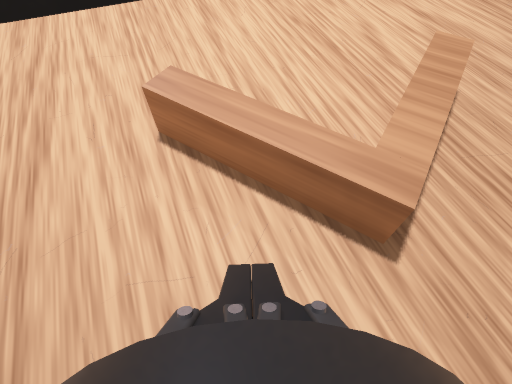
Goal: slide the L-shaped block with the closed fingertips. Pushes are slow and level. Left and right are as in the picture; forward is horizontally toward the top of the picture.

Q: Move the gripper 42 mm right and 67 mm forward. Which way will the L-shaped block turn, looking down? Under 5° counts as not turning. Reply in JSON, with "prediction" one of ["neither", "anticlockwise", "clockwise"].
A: {"prediction": "neither"}

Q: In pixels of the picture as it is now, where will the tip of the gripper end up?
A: (327, 158)

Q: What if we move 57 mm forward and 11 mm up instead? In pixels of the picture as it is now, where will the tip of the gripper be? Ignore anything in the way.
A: (252, 159)

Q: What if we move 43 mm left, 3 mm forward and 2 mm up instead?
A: (150, 271)
